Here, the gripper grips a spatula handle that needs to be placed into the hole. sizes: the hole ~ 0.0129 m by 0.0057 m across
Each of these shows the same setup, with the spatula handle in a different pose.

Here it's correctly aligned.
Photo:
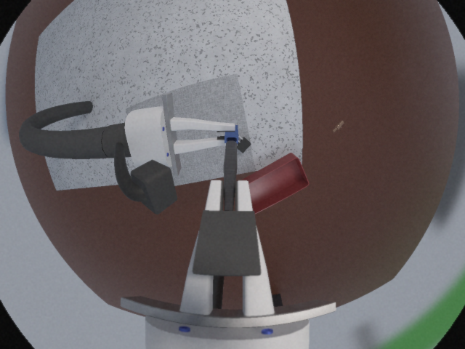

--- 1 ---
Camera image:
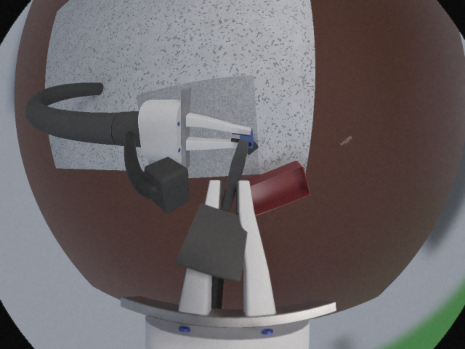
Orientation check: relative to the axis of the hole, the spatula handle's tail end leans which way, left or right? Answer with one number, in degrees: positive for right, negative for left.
-5

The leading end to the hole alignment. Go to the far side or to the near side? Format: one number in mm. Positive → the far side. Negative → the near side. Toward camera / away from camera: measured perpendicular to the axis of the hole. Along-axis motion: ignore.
5.8

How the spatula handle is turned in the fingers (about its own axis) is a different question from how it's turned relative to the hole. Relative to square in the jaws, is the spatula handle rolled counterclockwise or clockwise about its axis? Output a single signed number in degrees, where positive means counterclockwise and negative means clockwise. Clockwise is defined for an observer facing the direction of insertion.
-15

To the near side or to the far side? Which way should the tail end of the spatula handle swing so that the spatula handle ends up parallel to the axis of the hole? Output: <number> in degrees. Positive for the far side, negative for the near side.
-1

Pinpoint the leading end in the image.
[244, 141]

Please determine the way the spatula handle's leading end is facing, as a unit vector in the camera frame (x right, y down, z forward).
[0.16, -0.55, 0.82]

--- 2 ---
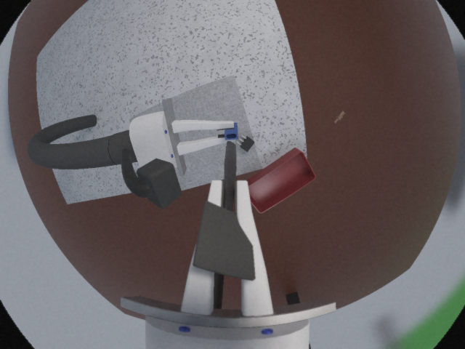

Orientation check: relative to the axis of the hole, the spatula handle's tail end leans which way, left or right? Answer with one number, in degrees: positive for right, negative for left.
0

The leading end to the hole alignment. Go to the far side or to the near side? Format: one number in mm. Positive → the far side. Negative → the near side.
-2.7

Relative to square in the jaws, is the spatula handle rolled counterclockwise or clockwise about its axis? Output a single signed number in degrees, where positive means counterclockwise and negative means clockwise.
-31

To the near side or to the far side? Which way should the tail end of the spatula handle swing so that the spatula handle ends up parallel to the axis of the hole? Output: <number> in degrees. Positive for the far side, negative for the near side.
0

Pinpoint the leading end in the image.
[231, 143]

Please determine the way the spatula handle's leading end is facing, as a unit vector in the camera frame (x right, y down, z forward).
[0.00, -0.52, 0.85]
